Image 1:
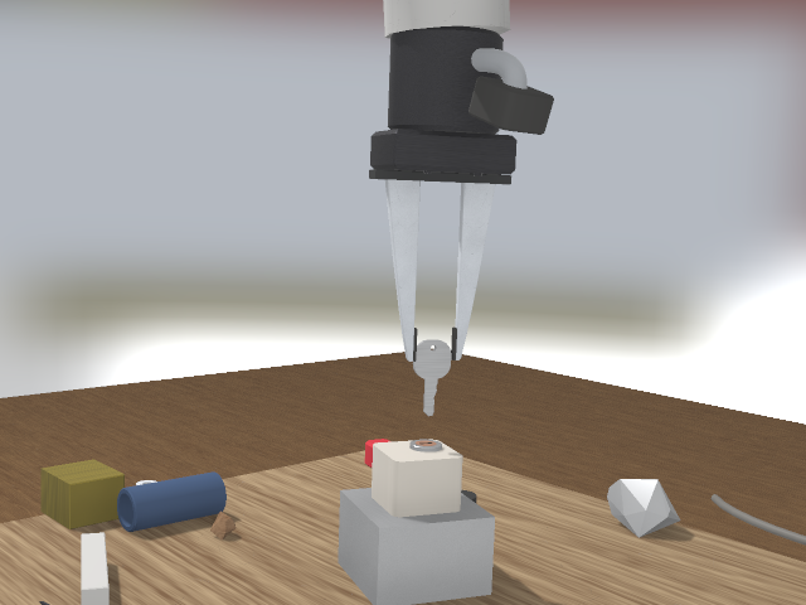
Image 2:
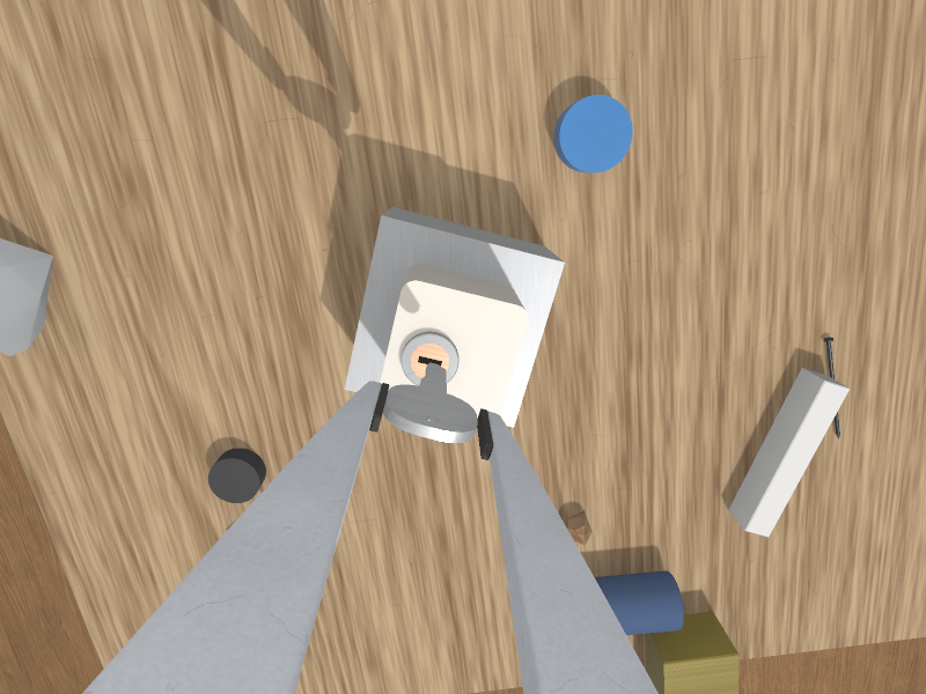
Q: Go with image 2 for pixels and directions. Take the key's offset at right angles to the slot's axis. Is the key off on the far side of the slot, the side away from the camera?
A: No

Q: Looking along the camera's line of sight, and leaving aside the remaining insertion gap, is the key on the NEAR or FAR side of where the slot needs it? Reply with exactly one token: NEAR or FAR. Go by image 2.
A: NEAR

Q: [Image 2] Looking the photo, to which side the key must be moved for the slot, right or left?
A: Left

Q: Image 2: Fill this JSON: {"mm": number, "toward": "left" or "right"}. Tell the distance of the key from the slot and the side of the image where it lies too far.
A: {"mm": 1.3, "toward": "right"}
